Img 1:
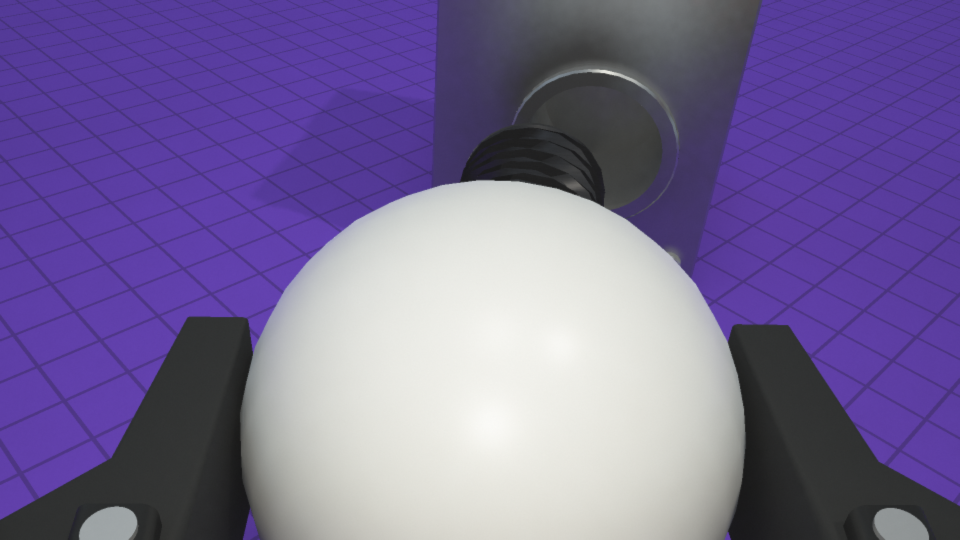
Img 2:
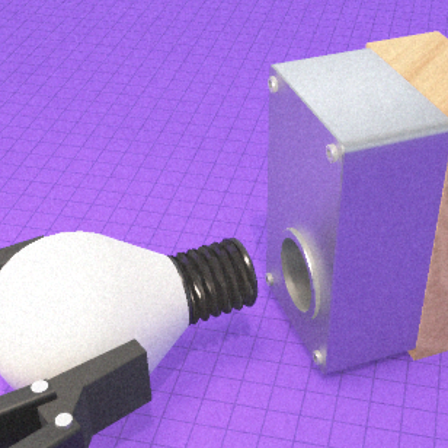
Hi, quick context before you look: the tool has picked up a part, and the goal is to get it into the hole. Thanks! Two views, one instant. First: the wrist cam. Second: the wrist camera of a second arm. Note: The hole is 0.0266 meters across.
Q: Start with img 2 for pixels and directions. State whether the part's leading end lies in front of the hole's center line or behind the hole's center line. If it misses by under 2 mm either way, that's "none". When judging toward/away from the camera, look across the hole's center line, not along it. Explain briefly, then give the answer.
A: Img 2: leading end at [243, 271], hole at [295, 274]
Img 1: leading end at [532, 185], hole at [591, 151]
Let g be the gap along the axis, d the offset away from img 2's camera, and s the offset downward in img 2
s ≈ -5.6 mm
In img 2 it looks 17.6 mm out along the axis: 0.95 g + 0.32 d = 17.6
In img 1 it looks -8.8 mm across the axis (right is positive): -0.69 d + 0.73 s = -8.8
Solving: g = 16.2 mm, d = 6.8 mm
=> Behind

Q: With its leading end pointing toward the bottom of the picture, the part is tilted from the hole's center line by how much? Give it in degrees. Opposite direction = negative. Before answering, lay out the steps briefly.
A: Leading end at [243, 271]
50 mm back along its center line: [107, 312]
If it were straight, that would be at [103, 304]
The difference has a component of 8.2 px toward the bottom of the picture
At about 3.01 px/mm, that's 8.2 / 3.01 = 2.7 mm
Its tail end leans asin(2.7 / 50) = 3° that way, so its leading end points toward the top of the picture
=> -3

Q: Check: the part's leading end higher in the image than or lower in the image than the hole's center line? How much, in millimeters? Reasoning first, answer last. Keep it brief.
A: Leading end at [243, 271], hole at [295, 274]
Gap along the axis ≈ 16.2 mm
Pushed straight in, it lands at [285, 260]
Its miss has a component of 16.0 px toward the top of the picture
Scale that way ≈ 2.84 px/mm
Offset = 16.0 / 2.84 = 5.6 mm
=> Higher, 5.6 mm

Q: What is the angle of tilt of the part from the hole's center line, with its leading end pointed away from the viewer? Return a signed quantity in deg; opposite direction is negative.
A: 4

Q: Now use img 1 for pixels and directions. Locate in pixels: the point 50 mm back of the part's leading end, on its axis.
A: [500, 370]

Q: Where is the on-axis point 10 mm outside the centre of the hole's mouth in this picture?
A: [585, 175]

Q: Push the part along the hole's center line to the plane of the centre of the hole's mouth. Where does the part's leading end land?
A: [546, 146]

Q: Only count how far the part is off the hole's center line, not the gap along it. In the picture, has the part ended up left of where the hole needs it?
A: Yes

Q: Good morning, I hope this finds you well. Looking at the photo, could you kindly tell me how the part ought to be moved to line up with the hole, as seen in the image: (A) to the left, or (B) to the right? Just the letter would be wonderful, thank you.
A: B
